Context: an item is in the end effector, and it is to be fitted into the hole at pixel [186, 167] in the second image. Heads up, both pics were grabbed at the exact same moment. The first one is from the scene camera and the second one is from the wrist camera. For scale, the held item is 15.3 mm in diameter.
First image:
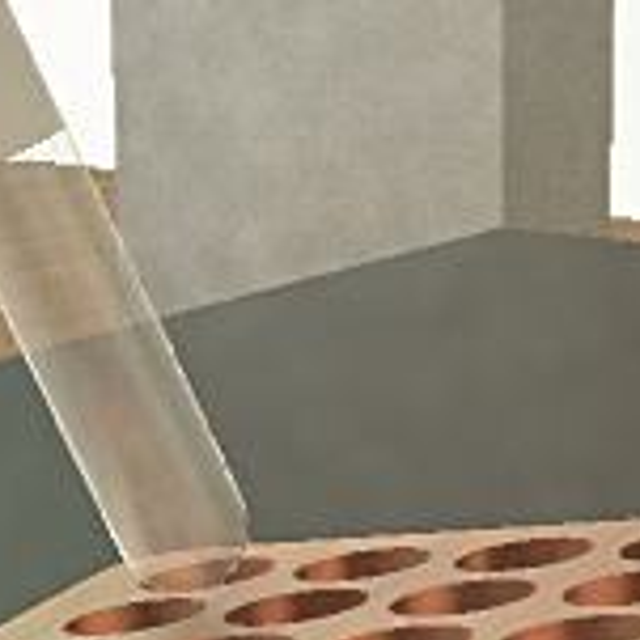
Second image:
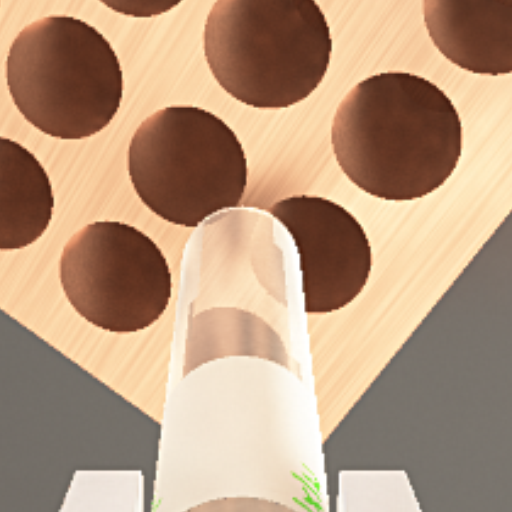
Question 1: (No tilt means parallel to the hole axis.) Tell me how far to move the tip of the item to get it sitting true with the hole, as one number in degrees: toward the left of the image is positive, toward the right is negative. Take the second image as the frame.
-16°
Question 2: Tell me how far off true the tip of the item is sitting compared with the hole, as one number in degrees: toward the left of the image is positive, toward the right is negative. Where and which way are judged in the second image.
16°
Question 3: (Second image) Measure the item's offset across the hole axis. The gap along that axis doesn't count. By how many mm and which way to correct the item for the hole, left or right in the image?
8 mm left
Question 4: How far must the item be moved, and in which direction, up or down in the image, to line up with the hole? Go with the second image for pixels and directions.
10 mm up
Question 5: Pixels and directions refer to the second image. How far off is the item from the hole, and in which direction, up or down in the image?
10 mm down
